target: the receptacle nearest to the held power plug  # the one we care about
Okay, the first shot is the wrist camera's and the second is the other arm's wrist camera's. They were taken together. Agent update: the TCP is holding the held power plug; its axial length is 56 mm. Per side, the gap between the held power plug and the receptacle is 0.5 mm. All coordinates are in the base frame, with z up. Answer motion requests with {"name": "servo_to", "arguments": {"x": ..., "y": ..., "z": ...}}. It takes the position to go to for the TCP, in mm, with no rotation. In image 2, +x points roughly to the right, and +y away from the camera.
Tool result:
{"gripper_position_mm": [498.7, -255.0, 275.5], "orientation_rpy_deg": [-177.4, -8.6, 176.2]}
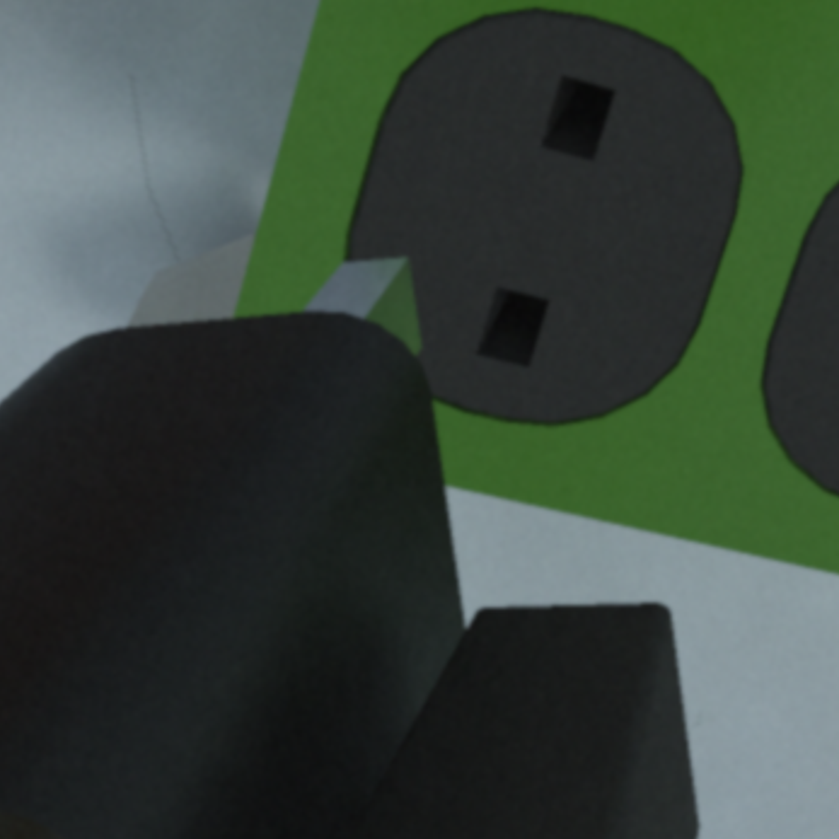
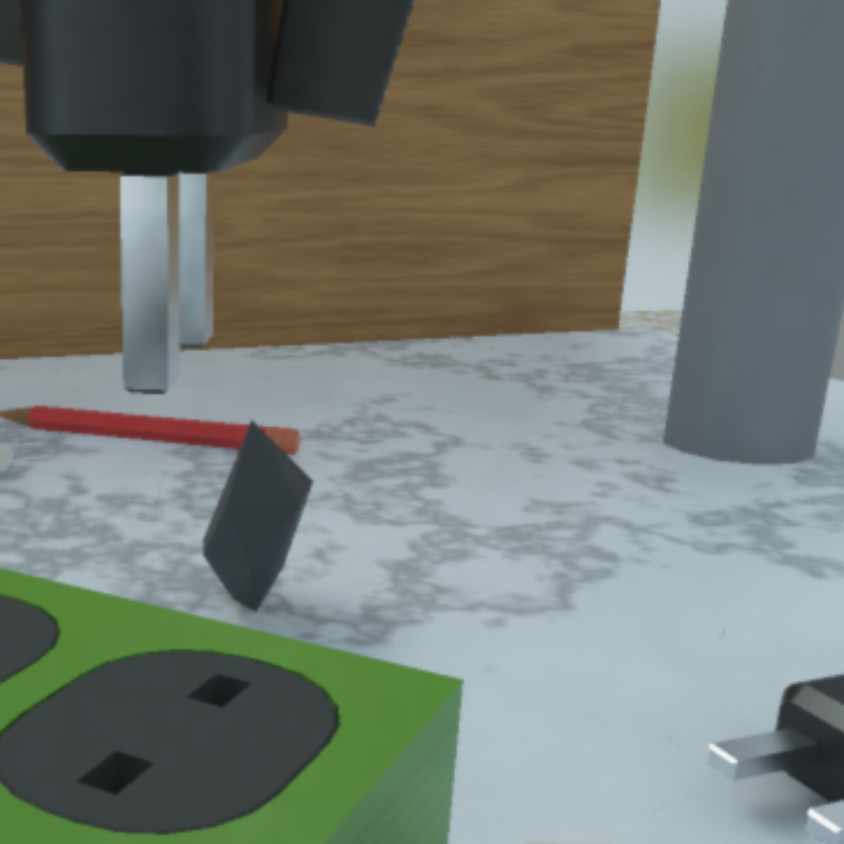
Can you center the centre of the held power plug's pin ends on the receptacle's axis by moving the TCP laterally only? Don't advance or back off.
{"name": "servo_to", "arguments": {"x": 498.3, "y": -254.1, "z": 275.5}}
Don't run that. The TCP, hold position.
{"name": "servo_to", "arguments": {"x": 498.7, "y": -255.0, "z": 275.5}}
